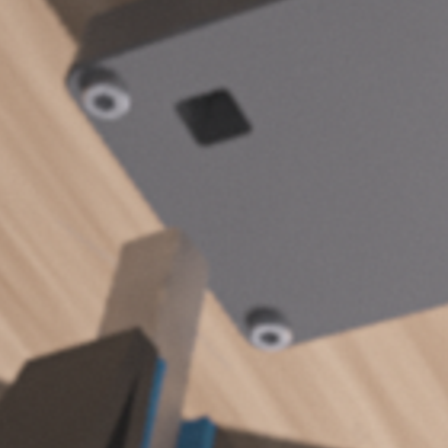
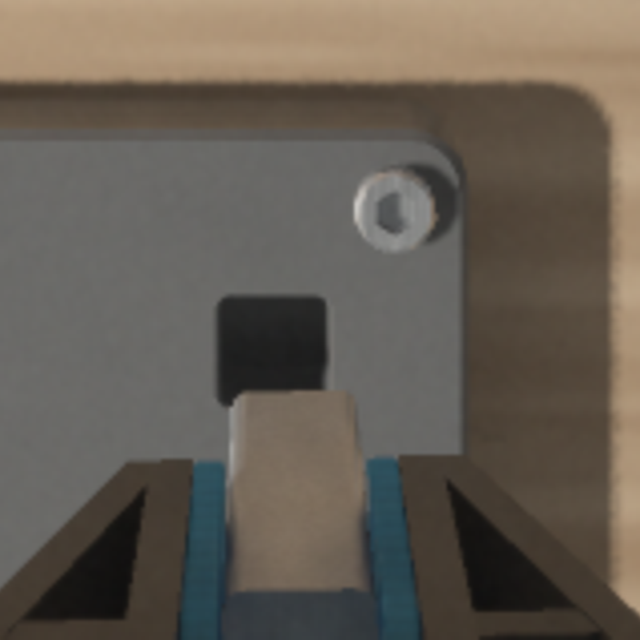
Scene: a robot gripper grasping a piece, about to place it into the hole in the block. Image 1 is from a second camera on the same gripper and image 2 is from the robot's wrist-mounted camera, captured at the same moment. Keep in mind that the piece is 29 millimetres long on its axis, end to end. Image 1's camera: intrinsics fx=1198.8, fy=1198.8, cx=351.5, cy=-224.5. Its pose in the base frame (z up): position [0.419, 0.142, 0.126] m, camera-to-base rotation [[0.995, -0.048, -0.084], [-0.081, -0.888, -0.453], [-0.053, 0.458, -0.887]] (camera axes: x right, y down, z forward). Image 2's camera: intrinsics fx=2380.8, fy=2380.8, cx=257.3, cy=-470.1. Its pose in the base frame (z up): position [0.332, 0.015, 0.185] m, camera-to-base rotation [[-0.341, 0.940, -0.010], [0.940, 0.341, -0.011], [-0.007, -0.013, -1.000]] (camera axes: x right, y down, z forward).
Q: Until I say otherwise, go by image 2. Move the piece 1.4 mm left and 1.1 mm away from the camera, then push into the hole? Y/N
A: Yes. It's already straight, so go ahead.
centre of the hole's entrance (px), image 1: [212, 118]
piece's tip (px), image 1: [165, 257]
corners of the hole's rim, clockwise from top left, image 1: [169, 104], [226, 86], [254, 131], [199, 148]
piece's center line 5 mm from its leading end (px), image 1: [157, 295]
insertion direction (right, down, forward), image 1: [0.05, -0.46, 0.89]
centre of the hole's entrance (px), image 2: [273, 352]
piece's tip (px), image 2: [295, 454]
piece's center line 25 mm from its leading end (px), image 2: [299, 631]
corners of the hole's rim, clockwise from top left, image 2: [217, 295], [329, 295], [329, 408], [217, 408]
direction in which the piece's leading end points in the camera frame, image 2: [0.01, 0.01, 1.00]
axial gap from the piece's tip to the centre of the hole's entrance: 22.9 mm
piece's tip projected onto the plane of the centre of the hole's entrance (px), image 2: [292, 336]
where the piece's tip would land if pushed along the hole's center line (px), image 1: [199, 113]
